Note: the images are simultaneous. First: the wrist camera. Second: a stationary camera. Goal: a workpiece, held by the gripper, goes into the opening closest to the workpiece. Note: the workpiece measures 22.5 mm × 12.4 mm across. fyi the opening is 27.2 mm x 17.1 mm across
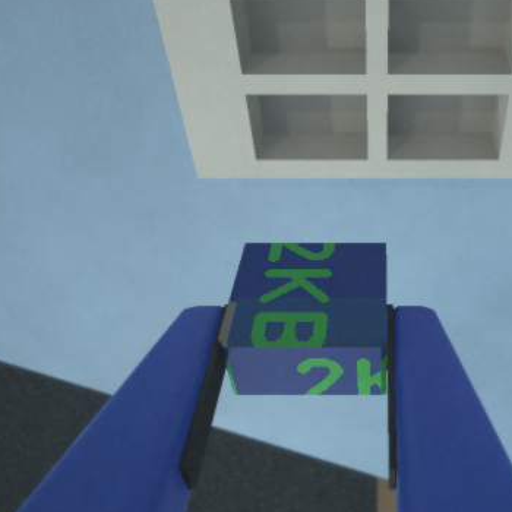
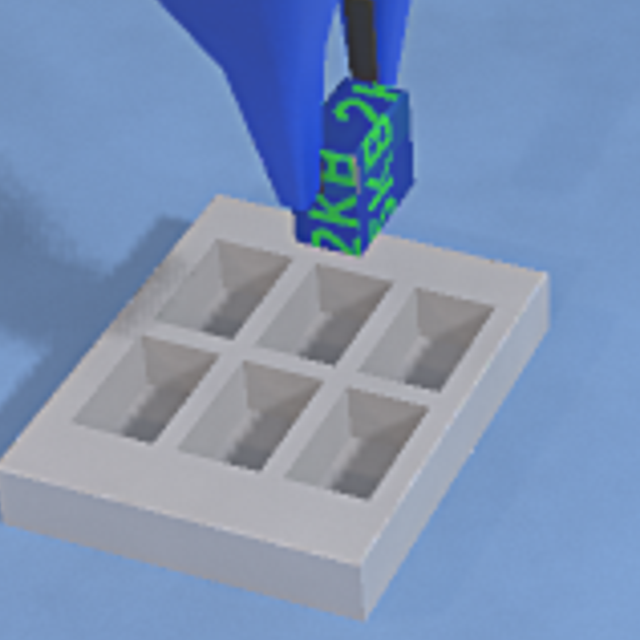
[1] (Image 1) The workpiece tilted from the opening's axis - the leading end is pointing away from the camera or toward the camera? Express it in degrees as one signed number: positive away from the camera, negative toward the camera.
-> 0
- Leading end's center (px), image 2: (355, 216)
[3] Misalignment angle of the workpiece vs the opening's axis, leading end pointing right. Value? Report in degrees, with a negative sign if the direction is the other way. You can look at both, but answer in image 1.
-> 0
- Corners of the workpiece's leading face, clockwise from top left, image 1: (252, 243), (381, 243), (381, 290), (261, 290)
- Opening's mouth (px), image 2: (357, 442)
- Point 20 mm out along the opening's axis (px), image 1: (299, 176)
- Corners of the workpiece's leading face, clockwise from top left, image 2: (353, 176), (408, 189), (358, 257), (301, 243)
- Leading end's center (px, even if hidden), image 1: (319, 267)
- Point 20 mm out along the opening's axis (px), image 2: (351, 359)
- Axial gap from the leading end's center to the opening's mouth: 48.1 mm
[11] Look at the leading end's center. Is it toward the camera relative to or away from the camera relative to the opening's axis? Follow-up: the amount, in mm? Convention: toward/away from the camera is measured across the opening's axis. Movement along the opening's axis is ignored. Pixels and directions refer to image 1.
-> Toward, 1.5 mm
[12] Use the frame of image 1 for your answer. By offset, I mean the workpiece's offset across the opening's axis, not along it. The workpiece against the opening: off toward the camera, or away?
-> toward the camera
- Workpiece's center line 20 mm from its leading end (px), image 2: (349, 123)
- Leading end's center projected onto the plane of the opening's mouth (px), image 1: (336, 128)
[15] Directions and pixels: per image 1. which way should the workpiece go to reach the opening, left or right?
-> left
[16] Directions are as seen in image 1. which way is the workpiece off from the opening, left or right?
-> right
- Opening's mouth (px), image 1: (309, 128)
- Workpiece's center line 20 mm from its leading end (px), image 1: (307, 363)
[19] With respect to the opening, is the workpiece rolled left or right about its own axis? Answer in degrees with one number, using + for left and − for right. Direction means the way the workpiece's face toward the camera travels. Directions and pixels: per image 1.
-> 0
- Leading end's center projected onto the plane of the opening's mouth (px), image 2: (371, 420)
